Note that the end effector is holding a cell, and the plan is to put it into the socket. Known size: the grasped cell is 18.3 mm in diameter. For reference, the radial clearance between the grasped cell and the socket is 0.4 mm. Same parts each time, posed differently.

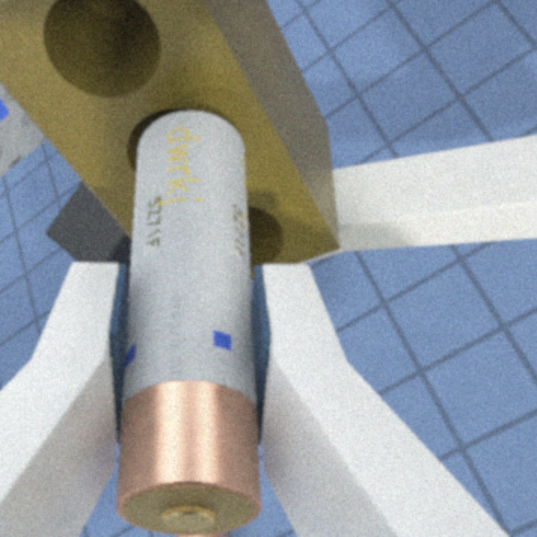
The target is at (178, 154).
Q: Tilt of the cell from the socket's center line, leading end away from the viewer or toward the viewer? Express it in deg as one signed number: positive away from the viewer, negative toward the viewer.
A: -5

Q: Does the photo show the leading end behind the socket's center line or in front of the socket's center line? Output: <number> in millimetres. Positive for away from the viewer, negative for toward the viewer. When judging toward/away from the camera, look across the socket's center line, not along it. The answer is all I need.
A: -5.4

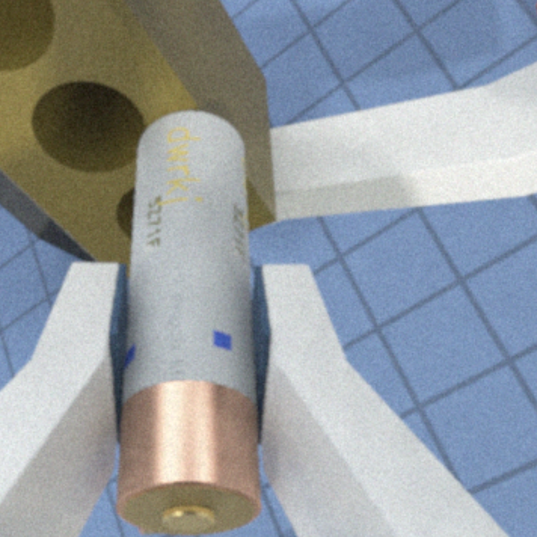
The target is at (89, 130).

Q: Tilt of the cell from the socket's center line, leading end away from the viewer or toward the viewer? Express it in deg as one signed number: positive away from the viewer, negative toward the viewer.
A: 0

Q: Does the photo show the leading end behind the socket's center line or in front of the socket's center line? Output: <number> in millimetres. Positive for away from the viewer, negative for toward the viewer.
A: 2.9
